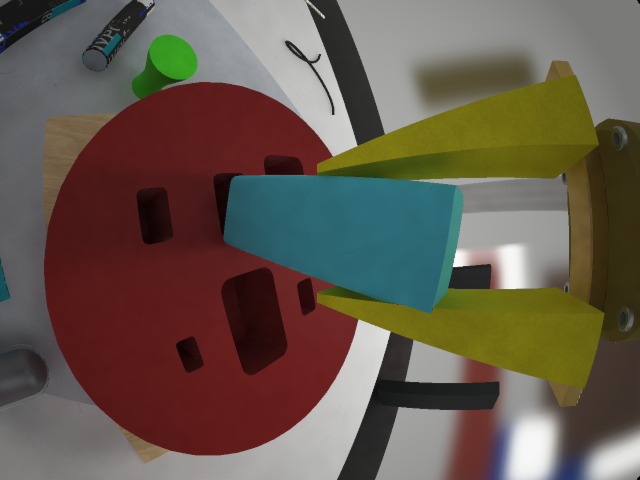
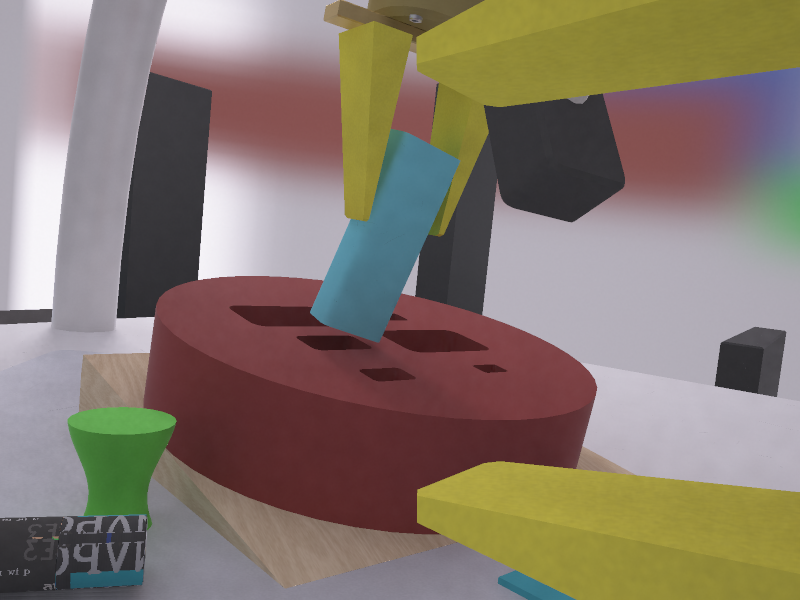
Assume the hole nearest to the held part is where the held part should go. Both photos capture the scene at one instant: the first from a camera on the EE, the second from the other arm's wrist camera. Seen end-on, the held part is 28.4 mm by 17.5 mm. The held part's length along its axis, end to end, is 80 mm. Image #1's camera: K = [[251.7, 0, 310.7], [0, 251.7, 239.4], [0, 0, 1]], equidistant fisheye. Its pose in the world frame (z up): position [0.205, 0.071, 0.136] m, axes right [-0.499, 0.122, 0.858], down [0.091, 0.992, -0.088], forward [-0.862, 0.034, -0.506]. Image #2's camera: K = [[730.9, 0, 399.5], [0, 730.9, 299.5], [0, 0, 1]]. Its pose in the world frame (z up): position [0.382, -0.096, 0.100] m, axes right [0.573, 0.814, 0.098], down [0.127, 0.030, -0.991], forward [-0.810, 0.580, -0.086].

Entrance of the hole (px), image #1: (234, 204)
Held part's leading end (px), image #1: (244, 211)
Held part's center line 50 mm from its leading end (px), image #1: (344, 230)
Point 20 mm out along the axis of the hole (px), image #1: (263, 196)
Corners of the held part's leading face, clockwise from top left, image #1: (231, 174), (265, 181), (256, 244), (222, 244)
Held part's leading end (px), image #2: (344, 327)
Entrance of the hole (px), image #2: (334, 342)
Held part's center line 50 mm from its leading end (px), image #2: (394, 214)
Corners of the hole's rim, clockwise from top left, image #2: (293, 335), (350, 335), (375, 348), (316, 350)
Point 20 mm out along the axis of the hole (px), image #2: (343, 295)
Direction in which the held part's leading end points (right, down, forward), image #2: [-0.41, 0.91, 0.09]
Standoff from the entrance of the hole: 6.3 mm
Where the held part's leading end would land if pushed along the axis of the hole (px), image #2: (341, 342)
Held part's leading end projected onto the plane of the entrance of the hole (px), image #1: (236, 213)
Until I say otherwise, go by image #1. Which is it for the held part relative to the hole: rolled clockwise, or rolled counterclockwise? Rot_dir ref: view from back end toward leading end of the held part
Clockwise
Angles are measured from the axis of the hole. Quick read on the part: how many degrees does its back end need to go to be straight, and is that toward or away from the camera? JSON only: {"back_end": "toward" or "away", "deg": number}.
{"back_end": "away", "deg": 5.4}
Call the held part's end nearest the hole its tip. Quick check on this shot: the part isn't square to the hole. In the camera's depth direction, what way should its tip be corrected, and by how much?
Toward the camera, 5.4°
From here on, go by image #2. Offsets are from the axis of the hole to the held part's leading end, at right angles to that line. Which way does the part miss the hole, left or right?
right
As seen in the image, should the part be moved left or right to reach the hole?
Left
